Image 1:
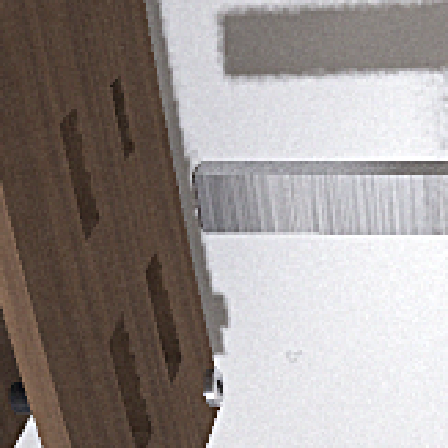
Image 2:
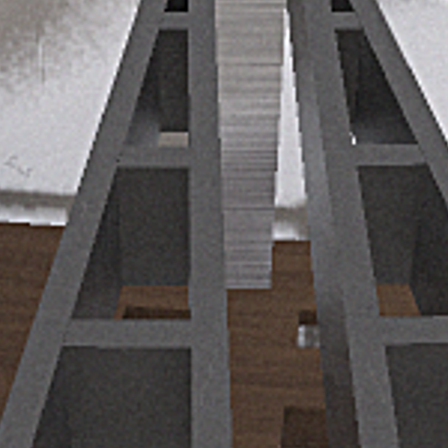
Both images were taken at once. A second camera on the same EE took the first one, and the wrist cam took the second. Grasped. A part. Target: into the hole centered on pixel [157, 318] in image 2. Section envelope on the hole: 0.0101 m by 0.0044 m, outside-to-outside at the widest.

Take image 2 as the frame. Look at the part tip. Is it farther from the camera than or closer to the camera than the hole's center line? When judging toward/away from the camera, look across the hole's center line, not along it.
closer
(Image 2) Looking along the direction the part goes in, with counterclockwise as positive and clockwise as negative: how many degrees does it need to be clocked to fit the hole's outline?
-10°
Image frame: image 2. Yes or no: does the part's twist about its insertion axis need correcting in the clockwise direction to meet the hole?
Yes
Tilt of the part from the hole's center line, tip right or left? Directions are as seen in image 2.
left
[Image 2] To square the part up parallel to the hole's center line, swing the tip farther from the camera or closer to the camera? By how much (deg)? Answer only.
3 degrees closer
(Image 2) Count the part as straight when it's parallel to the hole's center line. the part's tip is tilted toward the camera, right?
no
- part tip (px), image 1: (197, 197)
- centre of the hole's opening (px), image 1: (122, 118)
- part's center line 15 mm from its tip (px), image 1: (312, 197)
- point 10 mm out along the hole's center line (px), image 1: (198, 110)
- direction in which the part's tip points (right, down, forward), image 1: [-1.00, 0.00, 0.00]
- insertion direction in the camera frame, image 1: [-1.00, 0.08, -0.01]
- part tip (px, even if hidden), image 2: (236, 283)
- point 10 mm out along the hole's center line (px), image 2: (152, 266)
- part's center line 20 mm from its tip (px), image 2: (241, 174)
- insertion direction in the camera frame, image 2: [0.07, 0.87, 0.50]
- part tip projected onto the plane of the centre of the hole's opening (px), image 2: (239, 324)
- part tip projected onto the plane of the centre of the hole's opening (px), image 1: (139, 203)
